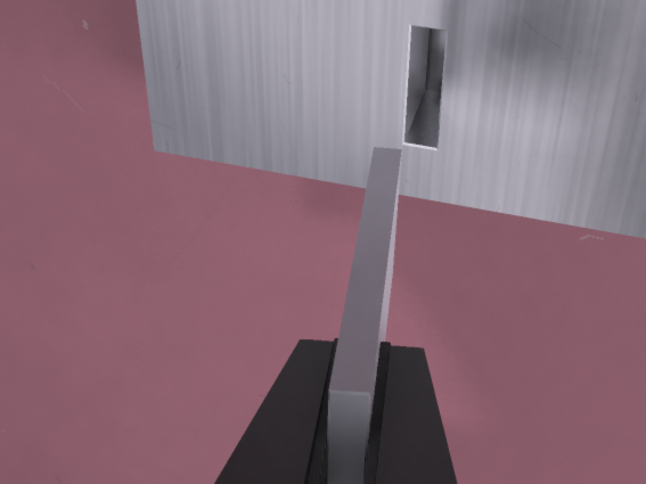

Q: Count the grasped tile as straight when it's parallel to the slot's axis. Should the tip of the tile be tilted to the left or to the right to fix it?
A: The tip should be tilted to the right.

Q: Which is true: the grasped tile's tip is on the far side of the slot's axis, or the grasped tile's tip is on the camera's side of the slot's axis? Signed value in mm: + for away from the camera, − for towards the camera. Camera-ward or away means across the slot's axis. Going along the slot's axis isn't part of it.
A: 4.9

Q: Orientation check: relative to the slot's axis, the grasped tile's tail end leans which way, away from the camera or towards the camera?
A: Towards

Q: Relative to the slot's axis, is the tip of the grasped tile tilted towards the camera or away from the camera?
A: Away
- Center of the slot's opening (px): (424, 90)
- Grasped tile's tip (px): (383, 211)
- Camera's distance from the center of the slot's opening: 13.8 cm
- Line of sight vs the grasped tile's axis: 34°
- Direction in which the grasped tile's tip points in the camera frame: [0.01, -0.42, 0.91]
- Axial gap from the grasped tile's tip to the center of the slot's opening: 24.5 mm
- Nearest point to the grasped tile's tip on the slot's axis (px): (386, 183)
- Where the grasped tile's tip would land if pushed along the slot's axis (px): (420, 115)
